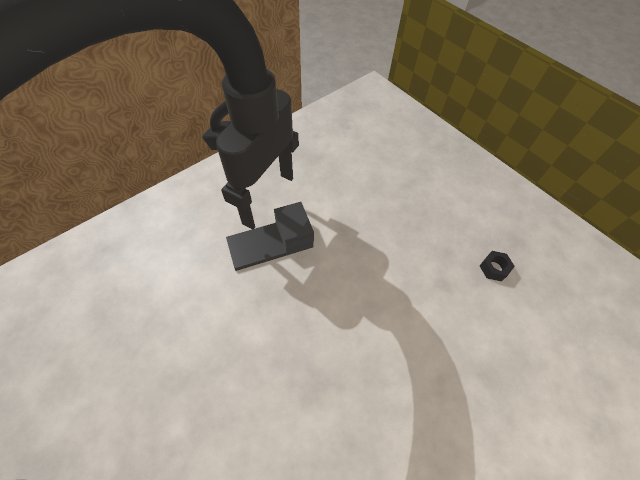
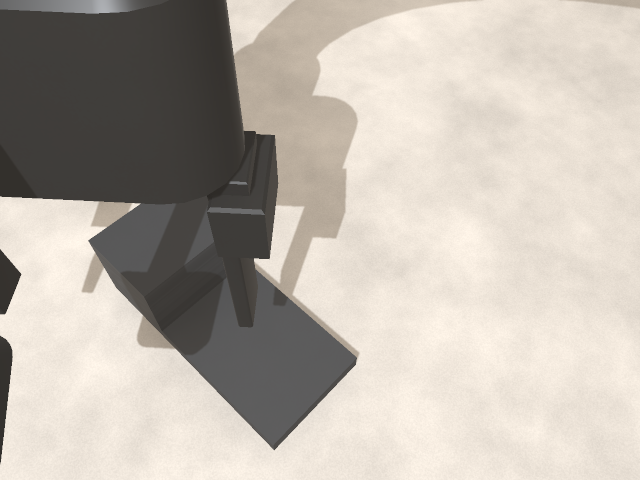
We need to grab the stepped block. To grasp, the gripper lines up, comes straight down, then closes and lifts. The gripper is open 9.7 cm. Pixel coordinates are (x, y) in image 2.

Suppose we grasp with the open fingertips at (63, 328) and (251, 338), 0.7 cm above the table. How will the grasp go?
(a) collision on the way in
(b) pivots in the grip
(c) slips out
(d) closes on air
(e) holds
a
